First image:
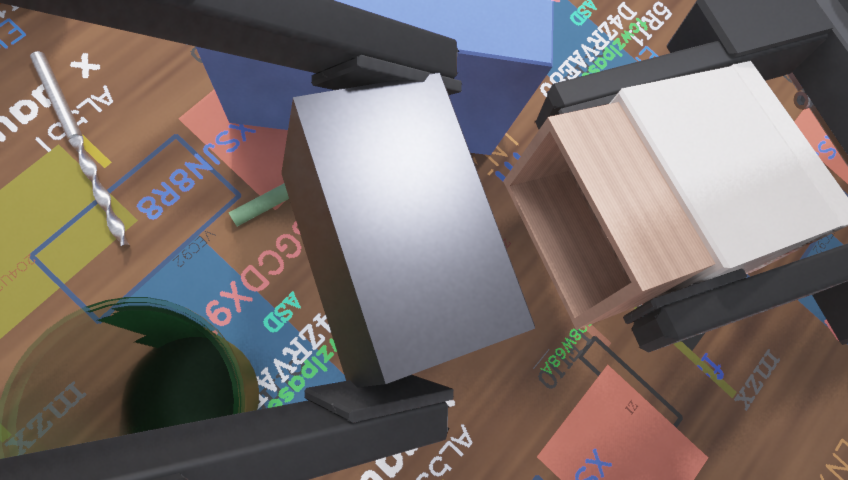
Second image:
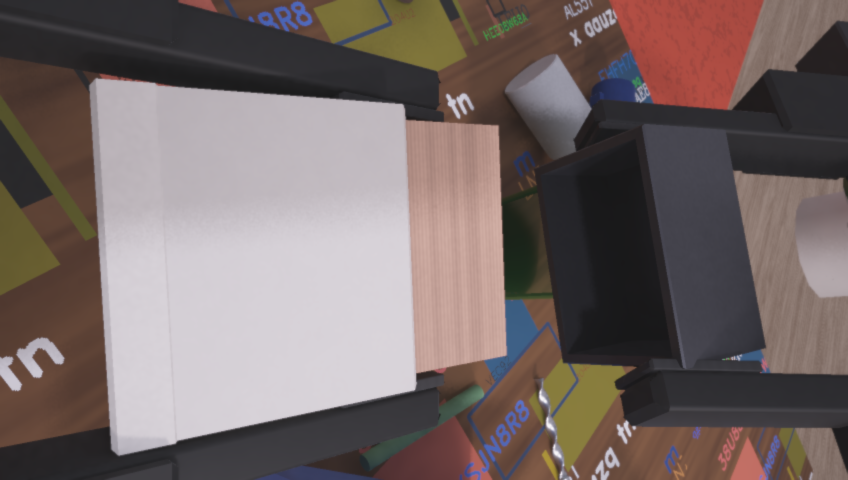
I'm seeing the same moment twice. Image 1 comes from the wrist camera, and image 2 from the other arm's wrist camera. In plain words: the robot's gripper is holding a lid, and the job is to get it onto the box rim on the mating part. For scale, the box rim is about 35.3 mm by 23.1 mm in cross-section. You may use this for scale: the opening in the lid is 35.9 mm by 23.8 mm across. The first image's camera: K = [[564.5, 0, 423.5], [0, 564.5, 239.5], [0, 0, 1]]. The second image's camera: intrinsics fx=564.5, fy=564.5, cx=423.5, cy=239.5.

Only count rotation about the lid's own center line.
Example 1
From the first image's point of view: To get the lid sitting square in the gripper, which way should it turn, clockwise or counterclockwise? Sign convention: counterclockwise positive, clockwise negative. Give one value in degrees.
-17.1
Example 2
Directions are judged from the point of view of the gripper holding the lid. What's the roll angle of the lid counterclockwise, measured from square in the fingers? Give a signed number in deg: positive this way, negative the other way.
17.1
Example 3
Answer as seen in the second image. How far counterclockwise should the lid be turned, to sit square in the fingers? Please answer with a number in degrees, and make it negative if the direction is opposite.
17.1
